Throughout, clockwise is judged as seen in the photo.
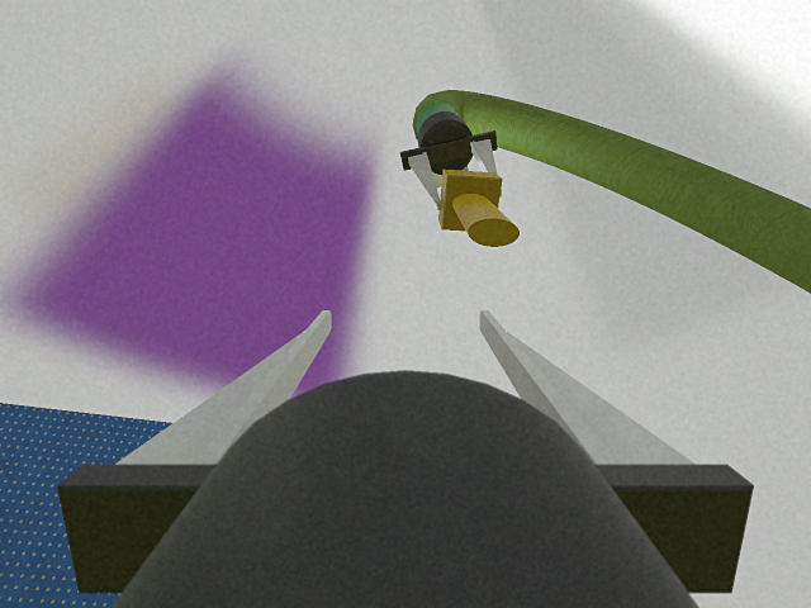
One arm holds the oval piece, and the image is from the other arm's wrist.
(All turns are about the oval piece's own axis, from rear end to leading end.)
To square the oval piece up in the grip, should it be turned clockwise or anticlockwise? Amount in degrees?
16 deg anticlockwise

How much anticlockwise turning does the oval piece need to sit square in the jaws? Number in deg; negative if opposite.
16
